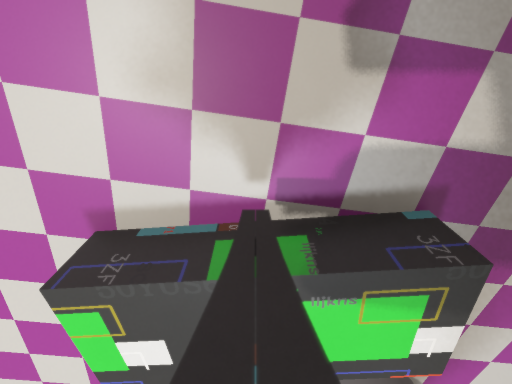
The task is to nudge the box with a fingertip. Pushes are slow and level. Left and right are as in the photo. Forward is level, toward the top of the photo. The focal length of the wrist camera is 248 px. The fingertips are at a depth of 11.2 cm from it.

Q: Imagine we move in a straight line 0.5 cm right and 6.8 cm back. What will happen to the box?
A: It slides along with almost no turn.

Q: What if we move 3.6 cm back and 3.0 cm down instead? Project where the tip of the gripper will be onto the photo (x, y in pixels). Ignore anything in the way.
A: [255, 245]

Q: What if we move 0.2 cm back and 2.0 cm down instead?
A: [255, 205]
